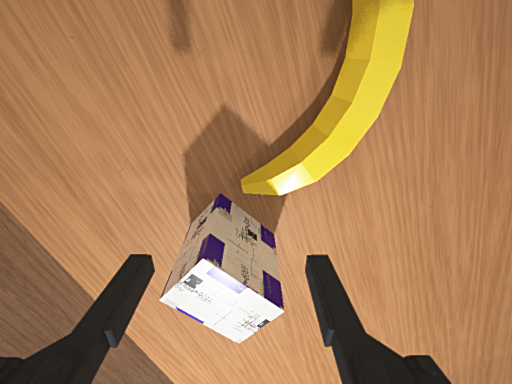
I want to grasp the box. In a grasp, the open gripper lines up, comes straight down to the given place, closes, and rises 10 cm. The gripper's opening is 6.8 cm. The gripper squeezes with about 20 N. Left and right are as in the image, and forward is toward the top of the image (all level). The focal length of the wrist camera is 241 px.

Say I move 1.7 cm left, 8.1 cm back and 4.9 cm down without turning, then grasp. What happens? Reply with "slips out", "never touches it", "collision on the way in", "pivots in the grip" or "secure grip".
slips out

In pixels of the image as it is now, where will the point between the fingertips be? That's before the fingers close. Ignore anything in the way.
[218, 298]

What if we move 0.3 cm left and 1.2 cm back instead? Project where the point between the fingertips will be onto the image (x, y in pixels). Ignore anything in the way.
[224, 281]

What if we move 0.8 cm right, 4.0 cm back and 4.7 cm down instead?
[250, 258]
